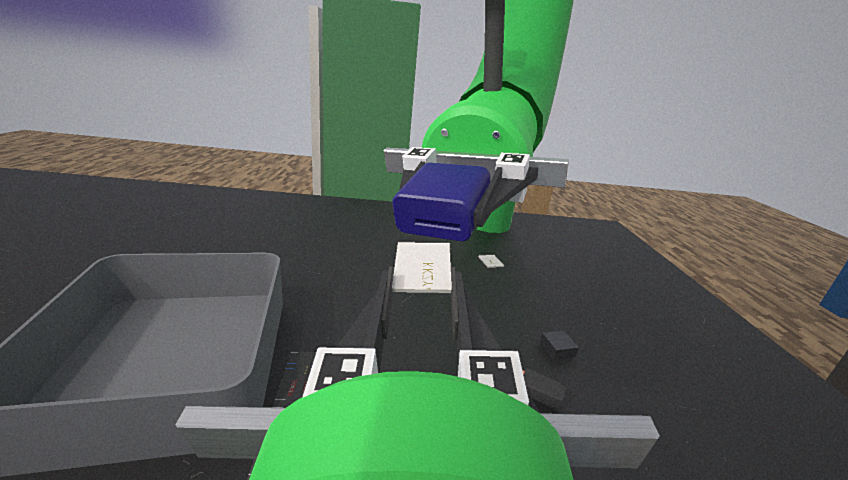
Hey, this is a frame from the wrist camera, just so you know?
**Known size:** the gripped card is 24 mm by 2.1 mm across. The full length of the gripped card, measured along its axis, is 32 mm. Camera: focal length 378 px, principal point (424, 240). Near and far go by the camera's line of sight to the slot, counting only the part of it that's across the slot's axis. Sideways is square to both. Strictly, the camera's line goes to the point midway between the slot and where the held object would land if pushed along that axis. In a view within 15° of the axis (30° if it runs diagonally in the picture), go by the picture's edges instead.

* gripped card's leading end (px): (423, 244)
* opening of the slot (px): (436, 224)
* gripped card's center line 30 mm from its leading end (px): (421, 287)
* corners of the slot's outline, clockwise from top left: (414, 219), (459, 225), (459, 229), (415, 223)
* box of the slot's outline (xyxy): [414, 219, 459, 229]
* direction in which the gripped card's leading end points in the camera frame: [0.02, -0.57, 0.82]
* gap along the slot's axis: 21 mm
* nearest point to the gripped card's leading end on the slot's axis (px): (421, 246)
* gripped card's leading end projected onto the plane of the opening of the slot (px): (438, 221)
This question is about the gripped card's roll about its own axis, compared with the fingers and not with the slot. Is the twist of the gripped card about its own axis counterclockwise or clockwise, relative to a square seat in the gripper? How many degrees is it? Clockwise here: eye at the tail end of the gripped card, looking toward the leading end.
0°
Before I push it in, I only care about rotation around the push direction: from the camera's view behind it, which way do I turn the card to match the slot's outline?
Counterclockwise
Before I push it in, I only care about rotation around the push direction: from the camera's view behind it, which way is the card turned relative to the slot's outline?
Clockwise
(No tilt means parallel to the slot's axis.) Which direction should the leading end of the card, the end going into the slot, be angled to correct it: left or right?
right
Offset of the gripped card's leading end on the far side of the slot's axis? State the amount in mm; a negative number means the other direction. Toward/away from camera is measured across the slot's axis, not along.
-2
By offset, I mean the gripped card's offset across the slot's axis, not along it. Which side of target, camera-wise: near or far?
Near.
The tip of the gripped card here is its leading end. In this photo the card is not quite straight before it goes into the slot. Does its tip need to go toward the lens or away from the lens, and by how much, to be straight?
Toward the lens, 10°
